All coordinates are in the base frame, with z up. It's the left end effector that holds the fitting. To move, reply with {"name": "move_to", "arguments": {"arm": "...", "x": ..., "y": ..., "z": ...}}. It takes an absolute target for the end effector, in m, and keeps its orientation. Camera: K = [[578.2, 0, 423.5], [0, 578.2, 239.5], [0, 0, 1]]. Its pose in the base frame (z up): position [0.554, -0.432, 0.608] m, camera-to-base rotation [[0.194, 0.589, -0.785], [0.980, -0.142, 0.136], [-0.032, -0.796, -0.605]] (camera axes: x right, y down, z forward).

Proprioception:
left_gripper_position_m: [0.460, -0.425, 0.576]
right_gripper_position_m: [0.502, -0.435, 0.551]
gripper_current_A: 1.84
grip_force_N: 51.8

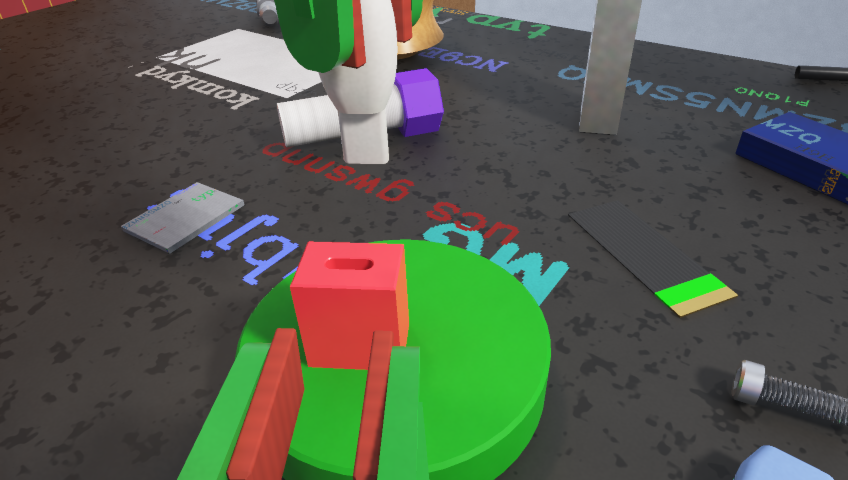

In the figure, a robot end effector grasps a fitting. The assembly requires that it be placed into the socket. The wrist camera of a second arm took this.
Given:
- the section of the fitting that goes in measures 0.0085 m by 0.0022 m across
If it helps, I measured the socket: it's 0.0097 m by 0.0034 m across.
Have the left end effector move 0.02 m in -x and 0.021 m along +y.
{"name": "move_to", "arguments": {"arm": "left", "x": 0.440, "y": -0.404, "z": 0.576}}

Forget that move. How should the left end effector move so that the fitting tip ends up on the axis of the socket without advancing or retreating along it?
{"name": "move_to", "arguments": {"arm": "left", "x": 0.464, "y": -0.431, "z": 0.576}}
